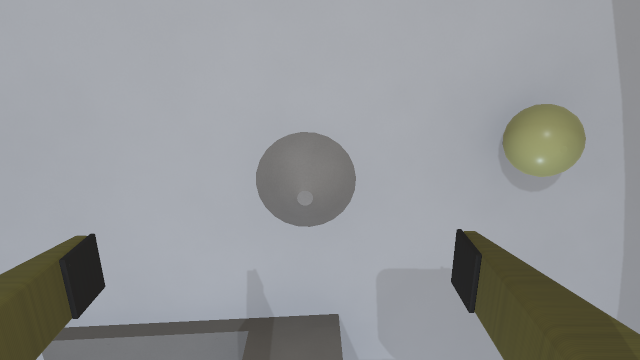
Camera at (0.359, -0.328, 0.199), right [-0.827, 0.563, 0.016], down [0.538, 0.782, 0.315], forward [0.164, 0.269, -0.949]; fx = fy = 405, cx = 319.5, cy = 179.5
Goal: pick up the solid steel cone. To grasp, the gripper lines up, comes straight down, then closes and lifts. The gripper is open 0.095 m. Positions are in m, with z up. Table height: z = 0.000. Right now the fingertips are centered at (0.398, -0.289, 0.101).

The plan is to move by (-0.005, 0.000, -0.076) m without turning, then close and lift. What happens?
The fingers miss it, and close on air.
